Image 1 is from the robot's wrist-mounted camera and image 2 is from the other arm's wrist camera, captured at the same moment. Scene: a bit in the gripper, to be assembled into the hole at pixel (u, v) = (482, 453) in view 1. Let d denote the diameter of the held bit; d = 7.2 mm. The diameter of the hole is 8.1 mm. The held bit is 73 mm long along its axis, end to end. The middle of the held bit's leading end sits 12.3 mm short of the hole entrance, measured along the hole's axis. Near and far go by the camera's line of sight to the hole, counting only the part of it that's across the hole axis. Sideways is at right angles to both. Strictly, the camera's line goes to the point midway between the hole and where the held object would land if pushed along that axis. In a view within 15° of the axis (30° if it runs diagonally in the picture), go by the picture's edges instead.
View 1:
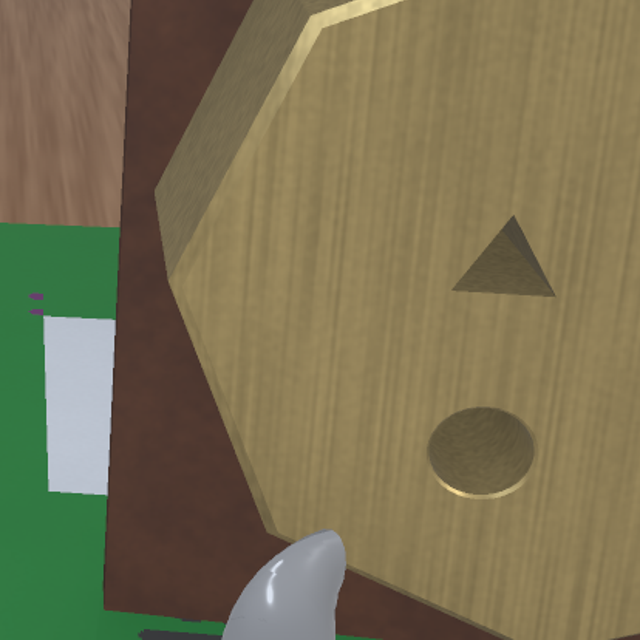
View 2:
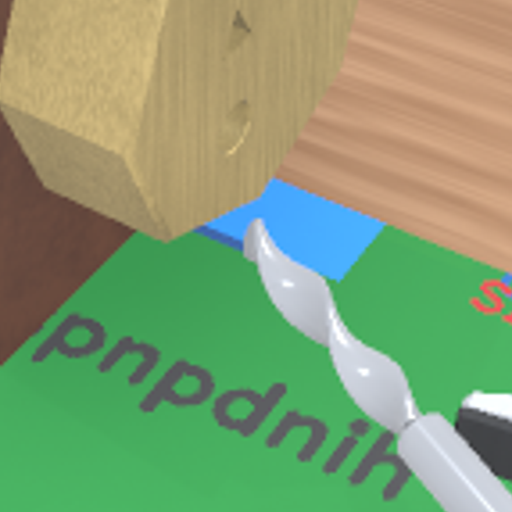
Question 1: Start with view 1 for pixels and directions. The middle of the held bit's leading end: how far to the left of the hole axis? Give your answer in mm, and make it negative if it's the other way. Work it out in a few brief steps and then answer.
Leading end at (321, 569), hole at (482, 453)
Gap along the axis ≈ 12.3 mm
Pushed straight in, it lands at (295, 474)
Its miss has a component of 182.2 px left
Scale that way ≈ 12.51 px/mm
Offset = 182.2 / 12.51 = 14.6 mm
Answer: 14.6
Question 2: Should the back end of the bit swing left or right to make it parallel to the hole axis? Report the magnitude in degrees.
24 deg right
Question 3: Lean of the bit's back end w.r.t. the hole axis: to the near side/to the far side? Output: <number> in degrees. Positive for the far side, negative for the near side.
-12
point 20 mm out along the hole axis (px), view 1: (572, 620)
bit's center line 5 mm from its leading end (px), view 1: (300, 605)
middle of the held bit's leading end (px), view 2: (253, 238)
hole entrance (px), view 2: (235, 127)
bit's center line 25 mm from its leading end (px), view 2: (352, 354)
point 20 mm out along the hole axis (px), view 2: (358, 180)
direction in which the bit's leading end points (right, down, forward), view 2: [-0.52, -0.57, 0.64]
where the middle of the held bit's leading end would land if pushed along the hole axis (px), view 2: (177, 204)
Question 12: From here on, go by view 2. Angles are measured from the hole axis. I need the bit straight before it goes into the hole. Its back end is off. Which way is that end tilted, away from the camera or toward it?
Toward the camera.
